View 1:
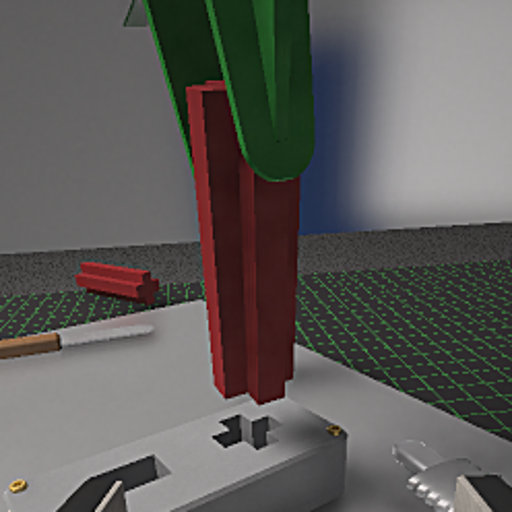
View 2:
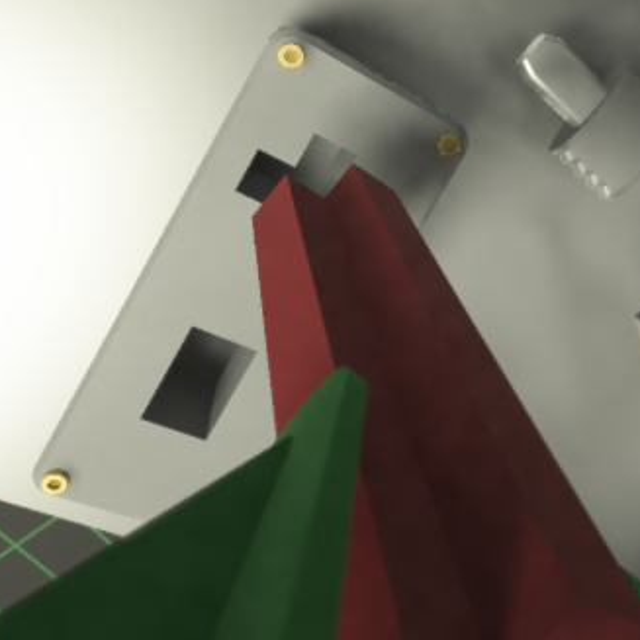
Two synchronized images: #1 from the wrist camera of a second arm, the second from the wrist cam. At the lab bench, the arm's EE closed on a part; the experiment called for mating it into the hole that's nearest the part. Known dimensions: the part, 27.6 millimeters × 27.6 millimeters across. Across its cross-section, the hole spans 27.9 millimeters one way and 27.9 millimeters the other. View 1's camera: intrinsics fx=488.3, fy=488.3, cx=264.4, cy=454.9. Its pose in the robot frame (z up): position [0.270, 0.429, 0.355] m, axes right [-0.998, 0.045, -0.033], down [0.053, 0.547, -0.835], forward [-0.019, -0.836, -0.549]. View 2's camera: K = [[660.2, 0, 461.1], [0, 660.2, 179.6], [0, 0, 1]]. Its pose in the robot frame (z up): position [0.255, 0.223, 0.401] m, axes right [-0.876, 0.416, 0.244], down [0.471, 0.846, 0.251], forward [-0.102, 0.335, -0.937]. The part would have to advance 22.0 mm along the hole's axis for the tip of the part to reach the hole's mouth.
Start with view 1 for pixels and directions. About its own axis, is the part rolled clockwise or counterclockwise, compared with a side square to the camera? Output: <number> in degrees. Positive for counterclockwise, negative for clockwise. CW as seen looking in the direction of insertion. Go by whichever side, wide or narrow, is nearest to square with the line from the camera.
25.6

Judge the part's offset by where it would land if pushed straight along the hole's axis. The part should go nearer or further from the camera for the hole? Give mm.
Further, 2.3 mm.

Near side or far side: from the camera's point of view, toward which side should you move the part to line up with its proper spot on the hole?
Far side

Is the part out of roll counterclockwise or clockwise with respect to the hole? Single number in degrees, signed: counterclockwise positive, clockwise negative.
-8.3

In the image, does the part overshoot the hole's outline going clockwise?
Yes.

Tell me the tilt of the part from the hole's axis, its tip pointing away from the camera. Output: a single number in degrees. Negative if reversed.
9.3

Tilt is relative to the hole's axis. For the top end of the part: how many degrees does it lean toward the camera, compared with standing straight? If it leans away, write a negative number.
+9.3°

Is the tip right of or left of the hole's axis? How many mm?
Right, 3.4 mm

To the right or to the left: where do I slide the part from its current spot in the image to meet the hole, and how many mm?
To the left, 3.4 mm
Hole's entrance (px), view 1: x=248, y=430
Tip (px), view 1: x=254, y=382
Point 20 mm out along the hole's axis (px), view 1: x=245, y=384
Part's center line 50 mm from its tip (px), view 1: x=250, y=242
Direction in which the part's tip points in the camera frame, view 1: [0.01, 0.74, 0.68]
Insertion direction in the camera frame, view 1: [0.03, 0.84, 0.55]
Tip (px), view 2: x=329, y=232
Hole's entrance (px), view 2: x=305, y=198
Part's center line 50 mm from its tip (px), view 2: x=388, y=408
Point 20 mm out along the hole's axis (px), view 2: x=307, y=227
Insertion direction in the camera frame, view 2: [-0.24, -0.25, 0.94]
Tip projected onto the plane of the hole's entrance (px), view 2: x=323, y=200
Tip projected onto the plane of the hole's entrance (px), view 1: x=256, y=433
